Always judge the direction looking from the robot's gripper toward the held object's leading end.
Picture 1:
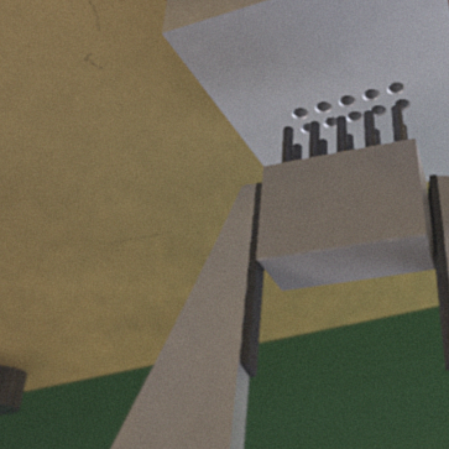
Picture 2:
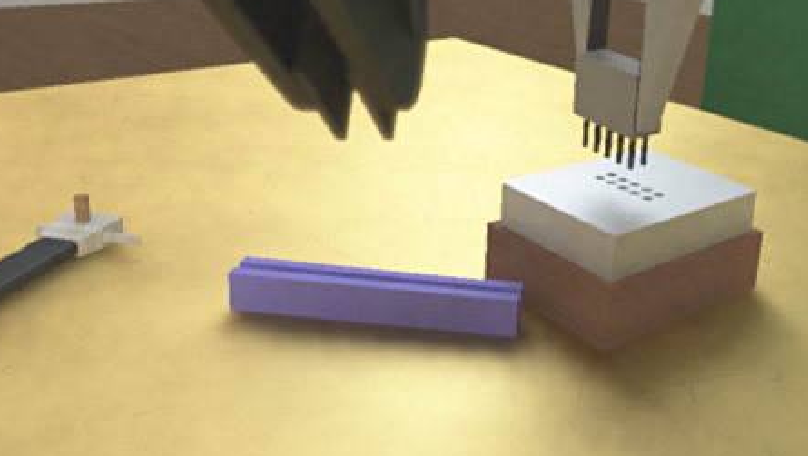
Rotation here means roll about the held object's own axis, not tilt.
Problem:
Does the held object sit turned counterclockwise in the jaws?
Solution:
Yes
